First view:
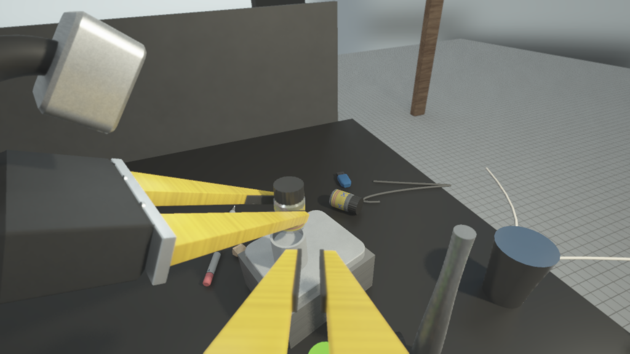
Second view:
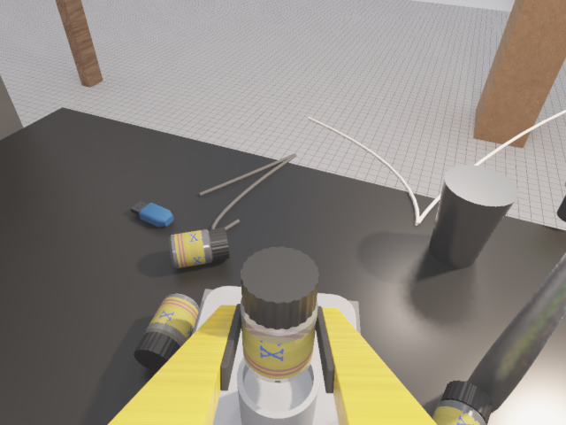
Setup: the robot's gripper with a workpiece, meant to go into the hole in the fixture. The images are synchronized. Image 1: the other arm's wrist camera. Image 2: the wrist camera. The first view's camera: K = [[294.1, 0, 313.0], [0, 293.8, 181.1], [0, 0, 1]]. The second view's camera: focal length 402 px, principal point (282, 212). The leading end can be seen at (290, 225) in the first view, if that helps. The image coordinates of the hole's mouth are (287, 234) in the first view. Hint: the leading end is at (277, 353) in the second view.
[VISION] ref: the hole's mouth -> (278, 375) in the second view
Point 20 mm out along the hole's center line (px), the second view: (279, 346)
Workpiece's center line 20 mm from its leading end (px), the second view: (278, 318)

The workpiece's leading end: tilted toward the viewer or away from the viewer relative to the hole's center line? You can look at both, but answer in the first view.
Toward

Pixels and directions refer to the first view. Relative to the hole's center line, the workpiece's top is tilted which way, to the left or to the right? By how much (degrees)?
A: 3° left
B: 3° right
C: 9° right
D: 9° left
B

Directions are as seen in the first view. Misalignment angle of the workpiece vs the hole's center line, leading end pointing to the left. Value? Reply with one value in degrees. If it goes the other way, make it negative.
3
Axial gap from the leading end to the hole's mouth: 7.6 mm

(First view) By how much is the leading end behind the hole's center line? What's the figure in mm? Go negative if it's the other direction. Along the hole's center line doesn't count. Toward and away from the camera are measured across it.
2.6

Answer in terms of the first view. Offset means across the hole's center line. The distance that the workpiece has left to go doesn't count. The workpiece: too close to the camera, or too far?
Too far
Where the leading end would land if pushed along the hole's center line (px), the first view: (291, 232)
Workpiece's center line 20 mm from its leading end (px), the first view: (289, 206)
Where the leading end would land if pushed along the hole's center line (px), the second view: (277, 364)

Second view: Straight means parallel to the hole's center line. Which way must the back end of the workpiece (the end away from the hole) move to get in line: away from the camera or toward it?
Toward it

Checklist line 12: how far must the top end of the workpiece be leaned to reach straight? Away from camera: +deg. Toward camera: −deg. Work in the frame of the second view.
-4°

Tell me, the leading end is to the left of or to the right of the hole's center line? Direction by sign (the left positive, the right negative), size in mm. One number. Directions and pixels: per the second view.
0.4
